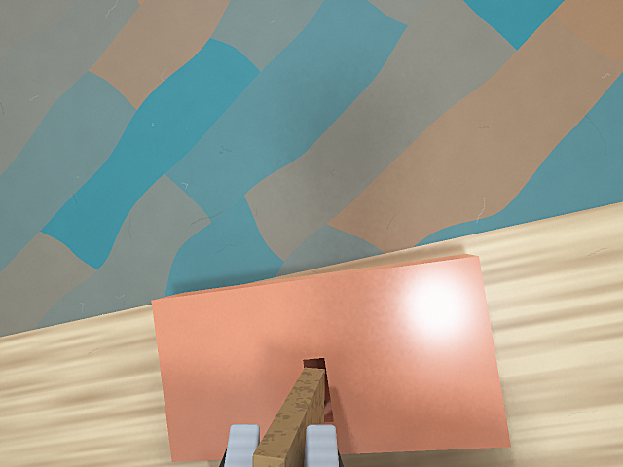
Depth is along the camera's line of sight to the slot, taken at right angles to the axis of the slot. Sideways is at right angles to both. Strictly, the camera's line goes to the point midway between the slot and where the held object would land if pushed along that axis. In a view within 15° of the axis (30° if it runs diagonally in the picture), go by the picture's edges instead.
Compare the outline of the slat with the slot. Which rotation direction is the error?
Clockwise

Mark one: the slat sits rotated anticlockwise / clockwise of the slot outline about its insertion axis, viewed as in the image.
clockwise

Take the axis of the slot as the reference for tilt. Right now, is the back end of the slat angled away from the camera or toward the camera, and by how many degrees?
Away from the camera, 1.9 degrees

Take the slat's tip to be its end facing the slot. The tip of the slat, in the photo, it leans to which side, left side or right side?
left
